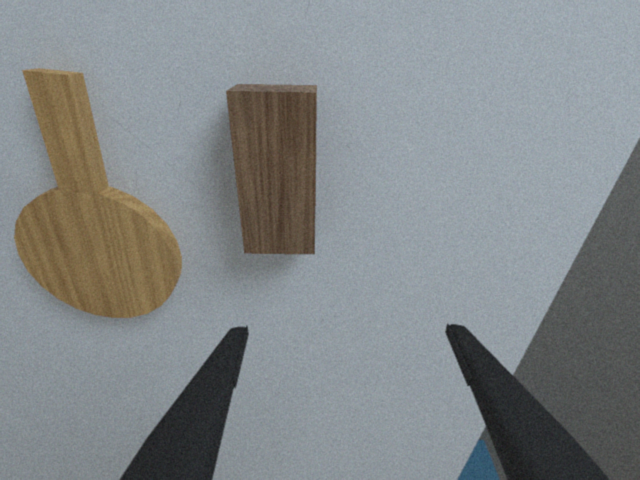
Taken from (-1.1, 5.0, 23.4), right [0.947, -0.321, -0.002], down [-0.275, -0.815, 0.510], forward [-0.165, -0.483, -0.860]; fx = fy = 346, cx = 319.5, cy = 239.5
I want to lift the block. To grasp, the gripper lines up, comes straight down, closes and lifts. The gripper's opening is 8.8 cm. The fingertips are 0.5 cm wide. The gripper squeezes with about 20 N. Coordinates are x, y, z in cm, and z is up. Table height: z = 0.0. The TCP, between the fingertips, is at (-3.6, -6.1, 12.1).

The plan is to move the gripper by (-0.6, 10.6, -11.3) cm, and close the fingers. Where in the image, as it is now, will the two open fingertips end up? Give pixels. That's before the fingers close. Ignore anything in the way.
(196, 65) and (347, 62)

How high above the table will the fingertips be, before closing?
0.8 cm

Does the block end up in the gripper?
No
